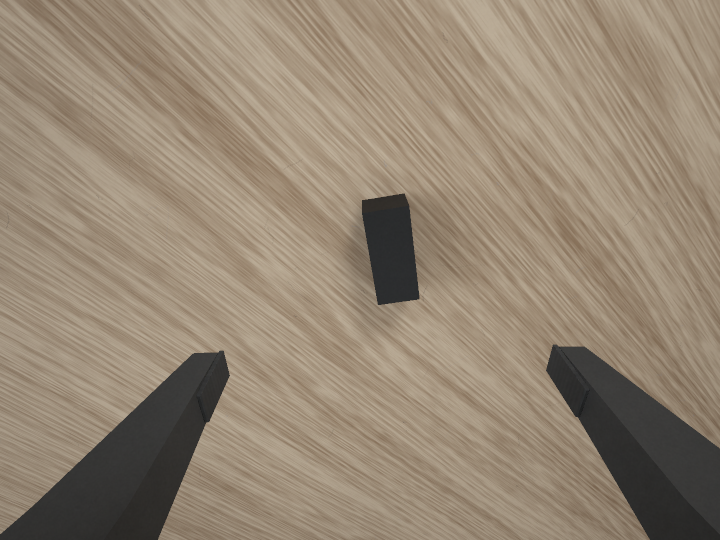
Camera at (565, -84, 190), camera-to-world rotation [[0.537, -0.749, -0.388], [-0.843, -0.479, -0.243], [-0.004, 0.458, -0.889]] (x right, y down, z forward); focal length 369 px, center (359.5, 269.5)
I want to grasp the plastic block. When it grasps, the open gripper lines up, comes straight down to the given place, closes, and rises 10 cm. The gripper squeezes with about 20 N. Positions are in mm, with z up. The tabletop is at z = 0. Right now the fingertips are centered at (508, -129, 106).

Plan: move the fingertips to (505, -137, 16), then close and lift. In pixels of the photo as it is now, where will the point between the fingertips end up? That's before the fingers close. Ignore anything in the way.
(385, 251)

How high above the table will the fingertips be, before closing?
16 mm

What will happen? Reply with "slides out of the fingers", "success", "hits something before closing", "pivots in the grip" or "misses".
success
